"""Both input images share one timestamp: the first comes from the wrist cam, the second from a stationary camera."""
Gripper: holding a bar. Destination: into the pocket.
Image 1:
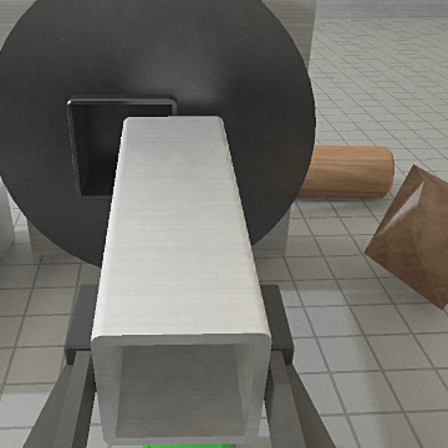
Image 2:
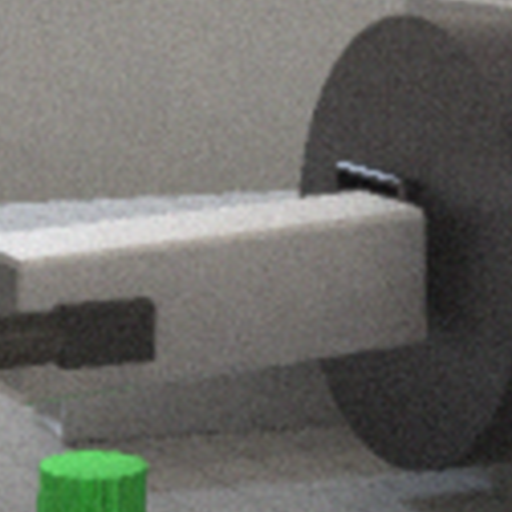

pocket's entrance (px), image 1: (124, 152)
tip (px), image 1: (173, 162)
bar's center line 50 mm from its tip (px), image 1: (176, 255)
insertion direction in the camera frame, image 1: [0.00, -0.54, 0.84]
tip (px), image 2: (390, 265)
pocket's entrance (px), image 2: (364, 242)
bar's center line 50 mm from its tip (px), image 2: (187, 293)
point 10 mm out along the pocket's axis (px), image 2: (325, 244)
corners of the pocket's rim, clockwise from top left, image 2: (336, 168), (399, 186), (393, 319), (330, 295)
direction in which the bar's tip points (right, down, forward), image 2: [0.83, -0.08, 0.55]
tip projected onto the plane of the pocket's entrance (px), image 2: (396, 264)
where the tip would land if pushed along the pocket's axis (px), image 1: (173, 160)

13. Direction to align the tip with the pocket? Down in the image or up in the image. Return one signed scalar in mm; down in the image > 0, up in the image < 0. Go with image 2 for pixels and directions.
-5.6

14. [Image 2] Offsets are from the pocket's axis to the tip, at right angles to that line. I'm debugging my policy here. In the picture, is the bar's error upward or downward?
Downward

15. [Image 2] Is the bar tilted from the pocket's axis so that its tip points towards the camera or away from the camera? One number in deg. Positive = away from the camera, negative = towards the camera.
1

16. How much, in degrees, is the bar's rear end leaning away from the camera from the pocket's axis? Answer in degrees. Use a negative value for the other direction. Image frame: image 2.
-1

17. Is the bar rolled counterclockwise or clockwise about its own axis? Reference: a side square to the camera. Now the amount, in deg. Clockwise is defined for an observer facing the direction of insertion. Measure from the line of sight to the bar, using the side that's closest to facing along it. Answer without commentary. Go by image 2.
clockwise, 14°

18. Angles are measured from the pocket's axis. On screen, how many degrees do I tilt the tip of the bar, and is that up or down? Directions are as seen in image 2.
4°, down

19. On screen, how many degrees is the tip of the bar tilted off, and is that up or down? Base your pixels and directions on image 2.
4°, up

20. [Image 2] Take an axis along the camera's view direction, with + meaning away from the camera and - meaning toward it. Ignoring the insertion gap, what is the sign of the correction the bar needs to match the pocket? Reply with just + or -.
+

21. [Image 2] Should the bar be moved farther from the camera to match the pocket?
Yes
